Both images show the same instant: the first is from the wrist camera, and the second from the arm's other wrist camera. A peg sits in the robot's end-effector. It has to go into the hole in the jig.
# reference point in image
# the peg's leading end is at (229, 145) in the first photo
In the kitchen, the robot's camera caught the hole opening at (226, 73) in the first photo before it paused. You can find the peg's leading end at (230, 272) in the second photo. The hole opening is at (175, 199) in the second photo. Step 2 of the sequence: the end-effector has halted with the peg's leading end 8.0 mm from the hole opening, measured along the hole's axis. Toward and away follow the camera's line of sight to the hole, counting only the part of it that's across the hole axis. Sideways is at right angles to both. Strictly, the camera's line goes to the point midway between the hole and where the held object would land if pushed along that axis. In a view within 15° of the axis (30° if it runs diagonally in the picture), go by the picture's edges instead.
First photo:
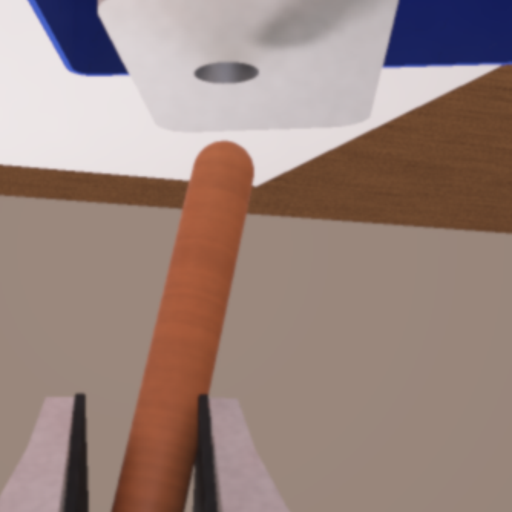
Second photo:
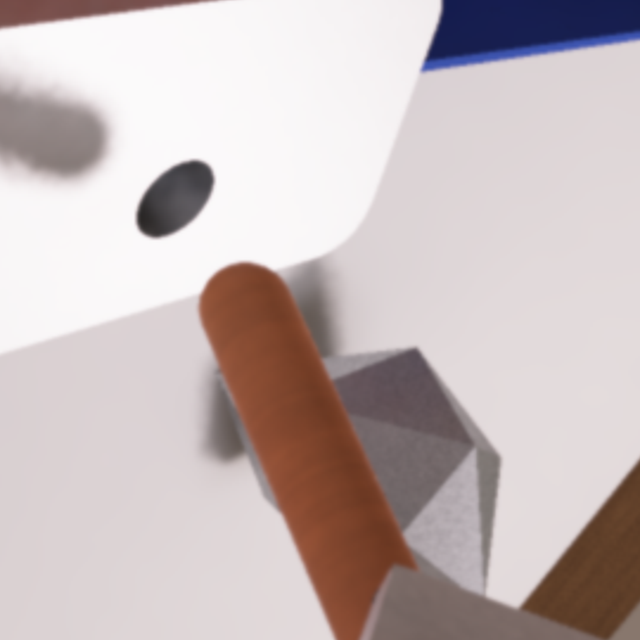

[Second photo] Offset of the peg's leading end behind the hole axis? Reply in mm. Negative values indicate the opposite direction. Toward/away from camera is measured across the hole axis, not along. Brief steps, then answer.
The second photo: tip at (230, 272), hole at (175, 199)
The first photo: tip at (229, 145), hole at (226, 73)
Let g be the gap along the axis, d the offset away from the second photo's camera, and s the offset downward in the second photo
s ≈ 1.0 mm
In the second photo it looks 5.7 mm out along the axis: 0.82 g + 0.58 d = 5.7
In the first photo it looks 0.2 mm across the axis (right is positive): -0.64 d - 0.77 s = 0.2
Solving: g = 8.0 mm, d = -1.5 mm
Final answer: -1.5
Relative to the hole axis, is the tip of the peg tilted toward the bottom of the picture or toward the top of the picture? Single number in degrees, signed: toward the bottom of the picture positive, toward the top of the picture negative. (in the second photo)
-18
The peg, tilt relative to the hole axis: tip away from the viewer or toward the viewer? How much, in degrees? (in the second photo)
4 degrees away
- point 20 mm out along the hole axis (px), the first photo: (227, 269)
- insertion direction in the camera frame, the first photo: [0.01, -0.99, 0.16]
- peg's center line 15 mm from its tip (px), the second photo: (314, 462)
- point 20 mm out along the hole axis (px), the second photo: (368, 385)
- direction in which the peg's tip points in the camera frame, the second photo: [-0.42, -0.79, 0.44]
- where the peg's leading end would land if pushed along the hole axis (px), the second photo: (155, 200)
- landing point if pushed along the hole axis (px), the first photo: (228, 67)
